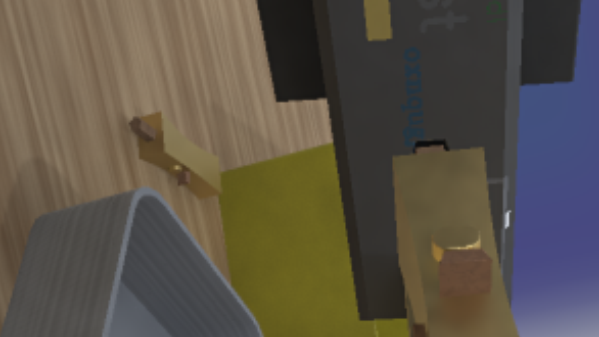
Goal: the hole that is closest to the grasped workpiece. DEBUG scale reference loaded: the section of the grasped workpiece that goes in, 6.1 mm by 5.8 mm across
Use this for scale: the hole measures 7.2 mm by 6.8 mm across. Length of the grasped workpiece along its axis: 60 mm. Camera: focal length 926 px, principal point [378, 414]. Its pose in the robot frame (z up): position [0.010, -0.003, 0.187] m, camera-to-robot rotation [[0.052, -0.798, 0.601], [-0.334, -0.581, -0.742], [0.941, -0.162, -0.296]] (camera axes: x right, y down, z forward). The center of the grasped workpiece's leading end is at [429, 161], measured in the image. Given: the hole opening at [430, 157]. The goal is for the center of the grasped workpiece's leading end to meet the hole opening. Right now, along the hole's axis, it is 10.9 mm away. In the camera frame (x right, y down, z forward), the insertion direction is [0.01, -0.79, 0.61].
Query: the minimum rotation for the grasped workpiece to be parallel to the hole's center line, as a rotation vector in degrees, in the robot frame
[0, -6, 1]

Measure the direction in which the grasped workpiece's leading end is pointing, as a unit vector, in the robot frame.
[0.99, -0.01, -0.14]

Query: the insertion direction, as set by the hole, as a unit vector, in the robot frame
[1.00, 0.00, -0.04]

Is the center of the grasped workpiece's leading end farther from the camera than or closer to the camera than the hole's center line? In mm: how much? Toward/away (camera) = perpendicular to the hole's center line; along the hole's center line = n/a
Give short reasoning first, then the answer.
Leading end at [429, 161], hole at [430, 157]
Gap along the axis ≈ 10.9 mm
Pushed straight in, it lands at [428, 116]
Its miss has a component of 41.3 px closer to the camera
Scale that way ≈ 5.5 px/mm
Offset = 41.3 / 5.5 = 7.5 mm
Answer: Closer, 7.5 mm

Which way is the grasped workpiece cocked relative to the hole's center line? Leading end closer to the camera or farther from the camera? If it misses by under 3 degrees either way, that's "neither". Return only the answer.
neither

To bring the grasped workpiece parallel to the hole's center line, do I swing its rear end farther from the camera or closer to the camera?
Farther

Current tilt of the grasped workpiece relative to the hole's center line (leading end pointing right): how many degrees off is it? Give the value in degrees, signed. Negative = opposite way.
-5

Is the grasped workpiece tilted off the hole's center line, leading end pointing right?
No

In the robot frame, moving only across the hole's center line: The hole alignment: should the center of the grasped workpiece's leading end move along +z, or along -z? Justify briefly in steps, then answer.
Move right ≈ 0.2 mm, along [0.04, -0.26, 0.96]
Move farther from the camera ≈ 7.5 mm, along [-0.01, -0.96, -0.26]
z: 0.2 × 0.96 + 7.5 × -0.26 = -1.8 mm
Answer: -z
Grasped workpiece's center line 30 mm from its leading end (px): [457, 303]
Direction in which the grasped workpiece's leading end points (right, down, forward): [-0.08, -0.76, 0.65]
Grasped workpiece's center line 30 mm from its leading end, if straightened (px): [434, 312]
